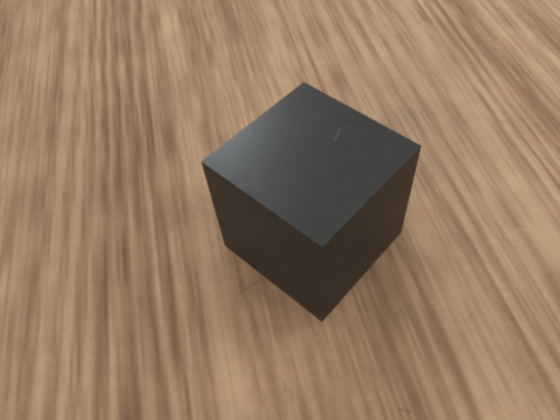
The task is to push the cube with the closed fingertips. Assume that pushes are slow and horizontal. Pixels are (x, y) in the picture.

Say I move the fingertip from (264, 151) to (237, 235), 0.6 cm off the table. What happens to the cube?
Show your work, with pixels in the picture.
In the picture, it goes mostly down.
The center of mass is at (312, 200). Projected to the push's height, it's at (313, 230).
The push's line passes left of the center of mass.
Pushing down, left of the center of mass, turns it counterclockwise.
Answer: It slides, and turns counterclockwise by about 20° (seen from above).
